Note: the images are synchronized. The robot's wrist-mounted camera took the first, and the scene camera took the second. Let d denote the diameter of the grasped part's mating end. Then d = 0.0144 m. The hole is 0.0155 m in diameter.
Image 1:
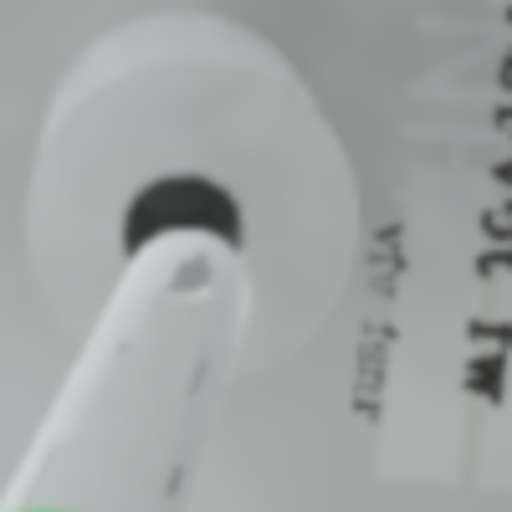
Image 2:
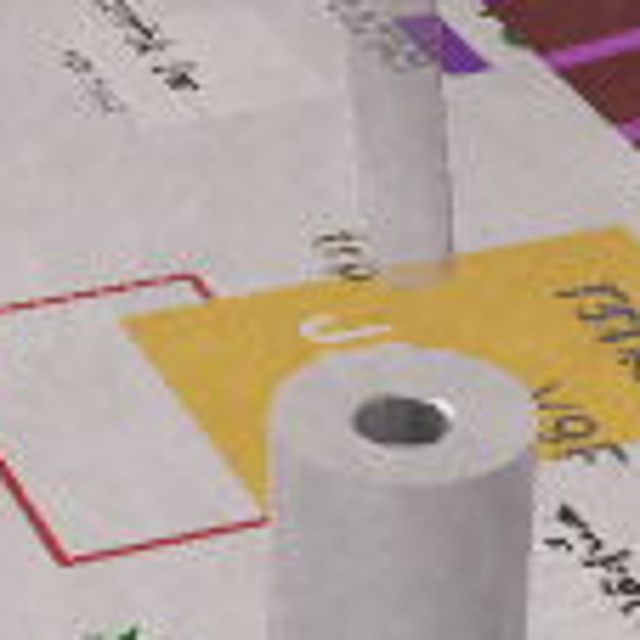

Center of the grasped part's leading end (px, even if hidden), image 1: [189, 288]
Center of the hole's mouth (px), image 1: [183, 235]
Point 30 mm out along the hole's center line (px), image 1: [190, 291]
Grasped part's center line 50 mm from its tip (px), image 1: [134, 423]
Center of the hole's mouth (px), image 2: [402, 419]
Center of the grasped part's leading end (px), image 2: [409, 269]
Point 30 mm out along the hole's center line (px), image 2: [408, 250]
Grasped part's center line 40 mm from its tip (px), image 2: [388, 37]
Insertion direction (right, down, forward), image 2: [-0.03, 0.79, 0.61]
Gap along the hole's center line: 26.9 mm
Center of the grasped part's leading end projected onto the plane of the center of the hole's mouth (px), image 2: [404, 420]
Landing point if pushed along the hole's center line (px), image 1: [183, 238]

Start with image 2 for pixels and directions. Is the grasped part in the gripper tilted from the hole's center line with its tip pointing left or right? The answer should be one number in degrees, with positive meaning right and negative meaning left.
6

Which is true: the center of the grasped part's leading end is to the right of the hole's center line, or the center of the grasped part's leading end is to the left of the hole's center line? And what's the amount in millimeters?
Right, 0.2 mm

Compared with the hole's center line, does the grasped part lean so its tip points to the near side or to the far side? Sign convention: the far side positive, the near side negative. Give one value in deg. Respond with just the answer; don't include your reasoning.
4
